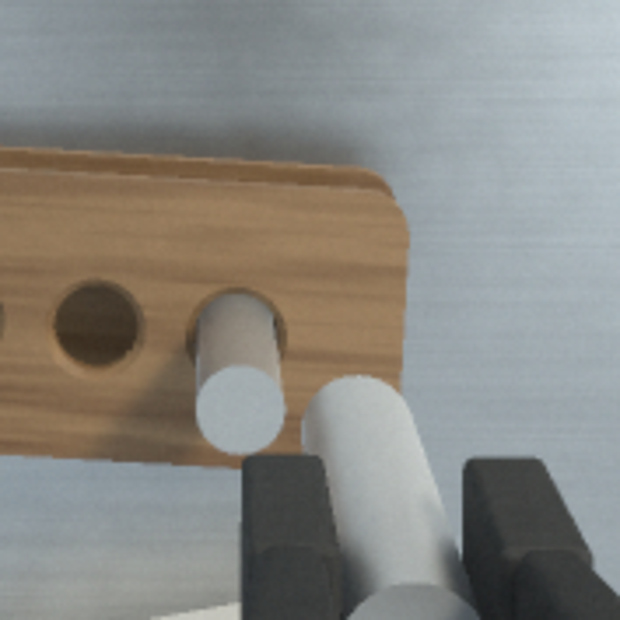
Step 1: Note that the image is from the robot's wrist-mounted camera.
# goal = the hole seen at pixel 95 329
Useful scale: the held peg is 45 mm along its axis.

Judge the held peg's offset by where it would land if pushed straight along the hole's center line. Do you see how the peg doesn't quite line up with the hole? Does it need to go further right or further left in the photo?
It needs to go further left.

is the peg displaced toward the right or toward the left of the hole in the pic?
toward the right

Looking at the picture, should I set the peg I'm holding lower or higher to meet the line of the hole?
lower
